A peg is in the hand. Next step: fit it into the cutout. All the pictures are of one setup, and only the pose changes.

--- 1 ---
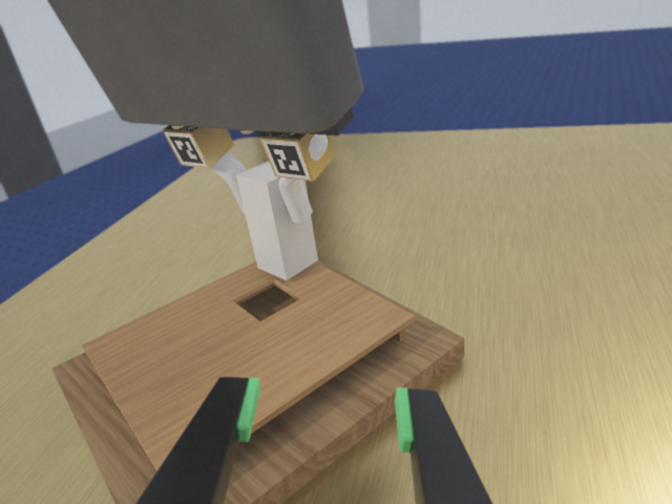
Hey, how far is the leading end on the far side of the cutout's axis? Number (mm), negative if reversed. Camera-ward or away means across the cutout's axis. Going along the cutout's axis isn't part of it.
+20.6

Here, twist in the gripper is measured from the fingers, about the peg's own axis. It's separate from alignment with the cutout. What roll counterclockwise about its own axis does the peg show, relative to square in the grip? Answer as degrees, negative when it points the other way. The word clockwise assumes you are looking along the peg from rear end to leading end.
-10

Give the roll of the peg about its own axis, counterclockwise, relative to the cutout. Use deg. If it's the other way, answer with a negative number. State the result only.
+8
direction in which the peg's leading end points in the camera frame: [0.13, 0.86, 0.50]
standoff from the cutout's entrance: 2.5 mm

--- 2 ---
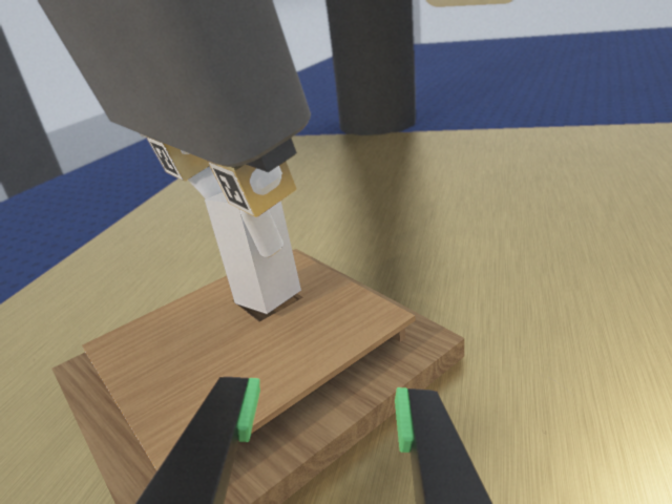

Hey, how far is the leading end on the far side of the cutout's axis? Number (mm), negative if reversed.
-2.4

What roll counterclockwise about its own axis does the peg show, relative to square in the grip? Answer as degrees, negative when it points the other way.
+11

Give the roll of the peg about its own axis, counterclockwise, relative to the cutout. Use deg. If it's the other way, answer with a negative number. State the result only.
+11
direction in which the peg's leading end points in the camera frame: [0.17, 0.90, 0.41]
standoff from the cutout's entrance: 2.7 mm

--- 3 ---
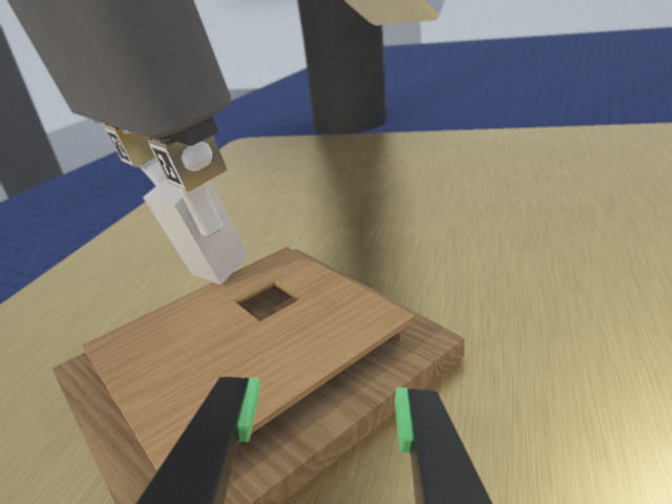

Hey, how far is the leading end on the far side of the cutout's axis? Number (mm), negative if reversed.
+31.1

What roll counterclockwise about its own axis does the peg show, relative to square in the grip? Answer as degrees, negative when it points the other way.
+14

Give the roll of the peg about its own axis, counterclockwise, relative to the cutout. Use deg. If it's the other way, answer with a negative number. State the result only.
+15
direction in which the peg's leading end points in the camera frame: [0.25, 0.71, 0.65]
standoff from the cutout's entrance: 4.1 mm

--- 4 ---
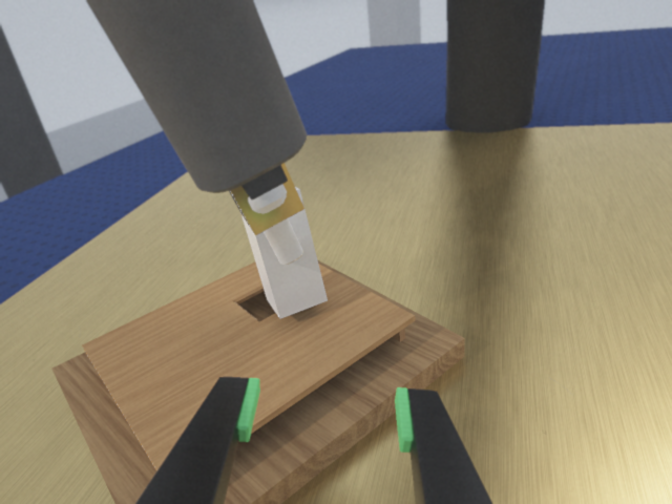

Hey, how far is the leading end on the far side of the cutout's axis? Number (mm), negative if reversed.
-11.0

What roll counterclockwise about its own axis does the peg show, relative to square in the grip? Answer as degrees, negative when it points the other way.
0

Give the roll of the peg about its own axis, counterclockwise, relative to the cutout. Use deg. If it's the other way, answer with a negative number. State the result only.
-16
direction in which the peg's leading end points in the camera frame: [0.21, 0.90, 0.38]
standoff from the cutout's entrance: 3.9 mm

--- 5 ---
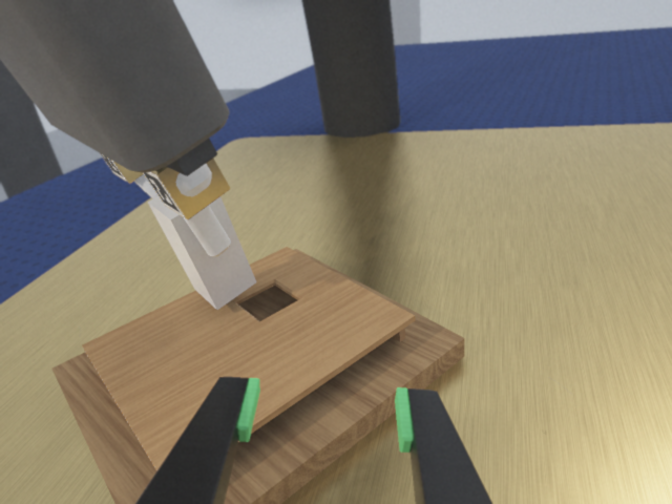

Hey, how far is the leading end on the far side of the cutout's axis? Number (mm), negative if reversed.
+7.2

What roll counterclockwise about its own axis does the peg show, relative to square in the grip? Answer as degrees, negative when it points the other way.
0

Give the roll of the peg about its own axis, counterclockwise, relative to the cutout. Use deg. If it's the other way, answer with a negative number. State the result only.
0
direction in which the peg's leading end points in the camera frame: [0.20, 0.75, 0.63]
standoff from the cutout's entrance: 6.9 mm

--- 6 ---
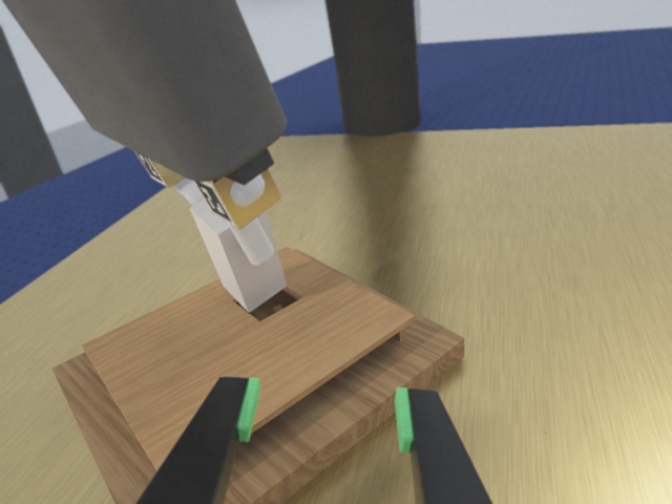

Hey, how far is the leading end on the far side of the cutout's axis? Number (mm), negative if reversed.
+5.4

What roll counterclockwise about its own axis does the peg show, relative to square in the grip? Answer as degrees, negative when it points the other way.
-1

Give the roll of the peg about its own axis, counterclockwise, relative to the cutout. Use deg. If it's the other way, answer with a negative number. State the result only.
-1
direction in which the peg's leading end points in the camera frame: [0.11, 0.67, 0.74]
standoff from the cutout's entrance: 4.2 mm

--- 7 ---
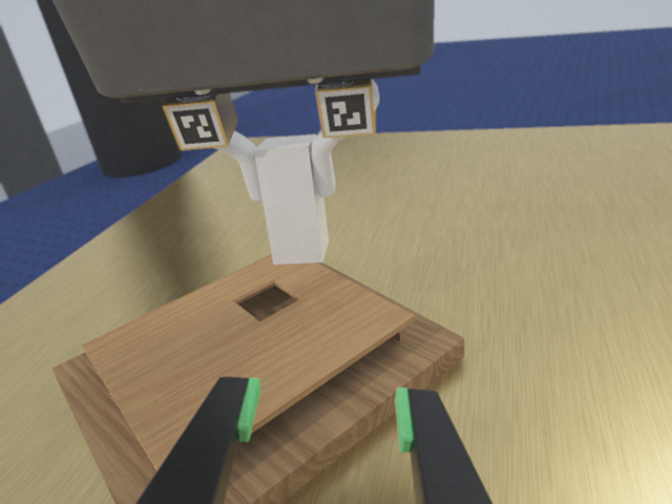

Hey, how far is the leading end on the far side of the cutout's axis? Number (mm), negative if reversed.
+1.4

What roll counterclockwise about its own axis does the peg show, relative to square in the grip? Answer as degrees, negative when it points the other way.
-1
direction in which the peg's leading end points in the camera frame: [0.10, 0.90, 0.42]
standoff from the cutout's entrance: 17.5 mm

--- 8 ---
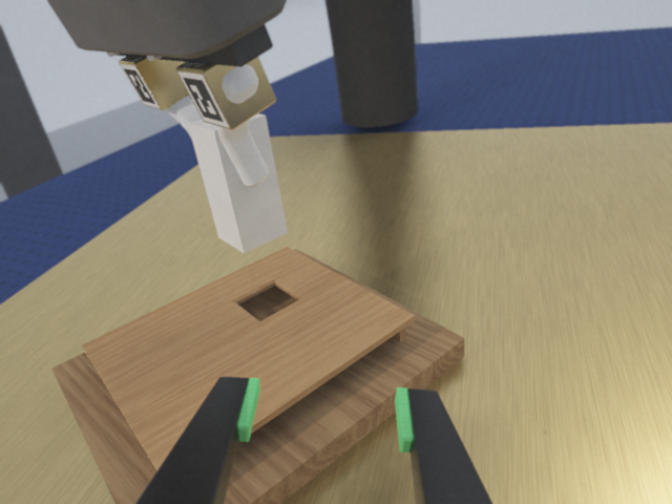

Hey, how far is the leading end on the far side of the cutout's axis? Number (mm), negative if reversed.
0.0

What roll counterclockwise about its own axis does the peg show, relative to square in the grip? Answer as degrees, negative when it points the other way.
0

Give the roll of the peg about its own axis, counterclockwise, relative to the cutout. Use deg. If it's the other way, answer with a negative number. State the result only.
0
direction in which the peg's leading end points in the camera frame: [0.12, 0.86, 0.50]
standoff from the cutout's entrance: 29.9 mm
